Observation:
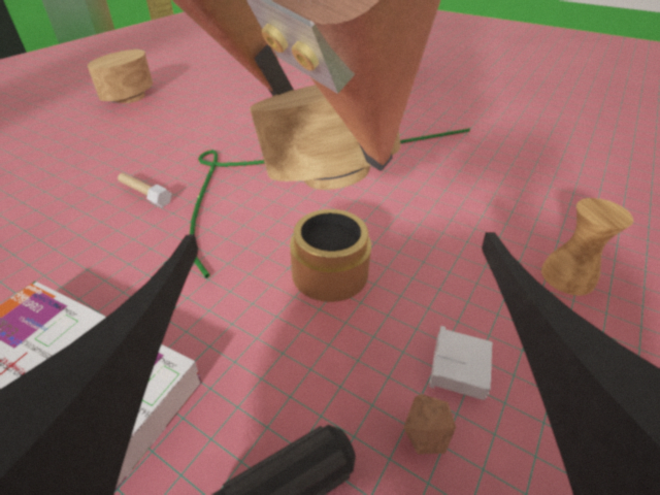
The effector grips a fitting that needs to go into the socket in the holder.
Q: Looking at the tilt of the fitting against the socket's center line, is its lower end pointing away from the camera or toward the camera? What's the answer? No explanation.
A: Toward
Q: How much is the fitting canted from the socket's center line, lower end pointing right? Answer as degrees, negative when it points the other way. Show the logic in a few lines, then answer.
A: Lower end at (337, 175)
30 mm back along its center line: (324, 104)
If it were straight, that would be at (339, 107)
The difference has a component of 15.5 px left
At about 2.6 px/mm, that's 15.5 / 2.6 = 6.0 mm
Its top leans asin(6.0 / 30) = 12° that way, so its lower end points right
Answer: 12
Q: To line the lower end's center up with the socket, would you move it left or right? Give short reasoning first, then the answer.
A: Lower end at (337, 175), socket at (330, 231)
Gap along the axis ≈ 32.0 mm
Pushed straight in, it lands at (335, 232)
Its miss has a component of 4.2 px right
Scale that way ≈ 2.08 px/mm
Offset = 4.2 / 2.08 = 2.0 mm
Answer: Left
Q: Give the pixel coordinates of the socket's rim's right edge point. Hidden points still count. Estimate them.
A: (361, 231)
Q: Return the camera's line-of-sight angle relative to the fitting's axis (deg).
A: 68°
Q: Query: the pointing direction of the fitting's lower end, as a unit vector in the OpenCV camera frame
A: [0.18, 0.83, 0.52]
